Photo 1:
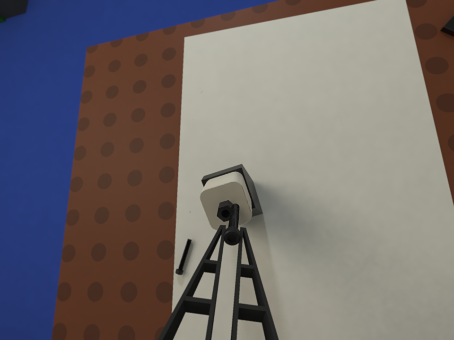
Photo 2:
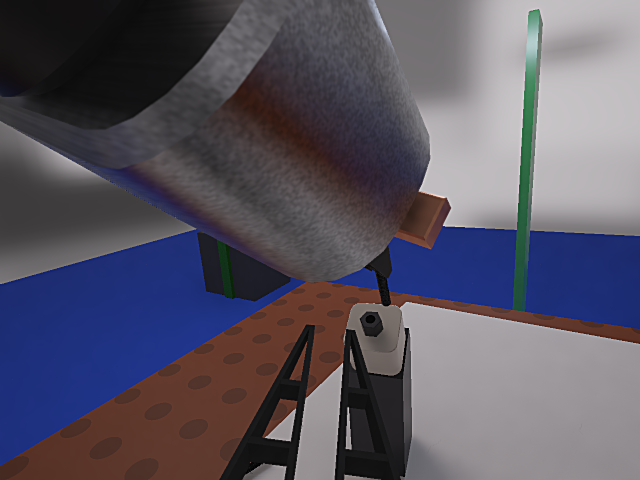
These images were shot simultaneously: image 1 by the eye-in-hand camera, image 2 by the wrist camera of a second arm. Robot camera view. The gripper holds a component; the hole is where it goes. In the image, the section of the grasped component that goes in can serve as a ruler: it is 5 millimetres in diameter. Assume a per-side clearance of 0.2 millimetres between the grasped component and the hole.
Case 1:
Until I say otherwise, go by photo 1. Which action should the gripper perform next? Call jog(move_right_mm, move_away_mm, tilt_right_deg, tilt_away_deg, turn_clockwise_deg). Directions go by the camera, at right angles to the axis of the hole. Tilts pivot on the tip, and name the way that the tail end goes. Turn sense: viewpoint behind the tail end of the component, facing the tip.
jog(-5.3, 8.9, 0, 0, 0)
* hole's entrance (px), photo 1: [225, 213]
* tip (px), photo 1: [235, 207]
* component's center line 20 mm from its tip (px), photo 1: [233, 222]
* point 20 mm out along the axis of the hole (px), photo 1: [222, 228]
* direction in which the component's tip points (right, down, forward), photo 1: [0.08, -0.25, 0.97]
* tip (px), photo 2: [386, 303]
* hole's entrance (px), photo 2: [370, 319]
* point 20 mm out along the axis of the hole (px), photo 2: [364, 296]
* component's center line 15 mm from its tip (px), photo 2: [382, 284]
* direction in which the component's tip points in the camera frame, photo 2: [0.23, 0.72, 0.65]
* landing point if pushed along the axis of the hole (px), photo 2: [388, 312]
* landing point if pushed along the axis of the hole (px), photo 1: [236, 202]

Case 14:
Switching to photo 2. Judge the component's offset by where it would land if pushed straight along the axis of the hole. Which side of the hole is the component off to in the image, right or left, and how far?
Right, 10 mm
